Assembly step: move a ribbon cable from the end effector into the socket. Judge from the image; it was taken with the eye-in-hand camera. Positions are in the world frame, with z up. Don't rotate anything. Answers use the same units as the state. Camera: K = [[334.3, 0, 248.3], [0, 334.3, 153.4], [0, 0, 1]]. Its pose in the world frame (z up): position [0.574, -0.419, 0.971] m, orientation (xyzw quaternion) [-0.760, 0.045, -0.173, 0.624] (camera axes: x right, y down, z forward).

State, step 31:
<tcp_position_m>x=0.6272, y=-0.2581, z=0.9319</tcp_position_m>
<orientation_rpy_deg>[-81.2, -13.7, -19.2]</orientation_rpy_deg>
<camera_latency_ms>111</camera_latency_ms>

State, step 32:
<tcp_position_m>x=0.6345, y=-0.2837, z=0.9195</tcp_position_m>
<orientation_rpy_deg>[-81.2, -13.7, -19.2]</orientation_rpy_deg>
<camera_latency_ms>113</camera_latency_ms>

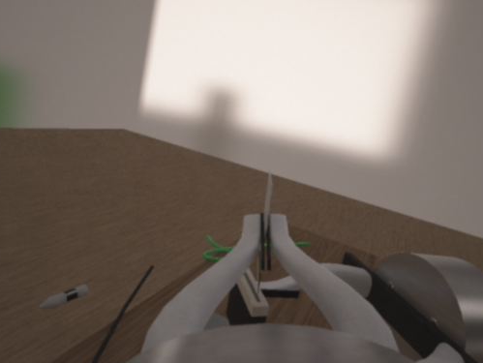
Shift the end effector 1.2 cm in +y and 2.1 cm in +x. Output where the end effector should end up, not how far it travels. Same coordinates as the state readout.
x=0.6555, y=-0.2717, z=0.9195
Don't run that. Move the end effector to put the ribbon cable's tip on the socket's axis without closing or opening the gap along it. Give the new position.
x=0.6336, y=-0.2777, z=0.9195
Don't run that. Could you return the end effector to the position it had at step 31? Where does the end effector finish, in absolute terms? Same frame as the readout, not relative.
x=0.6272, y=-0.2581, z=0.9319
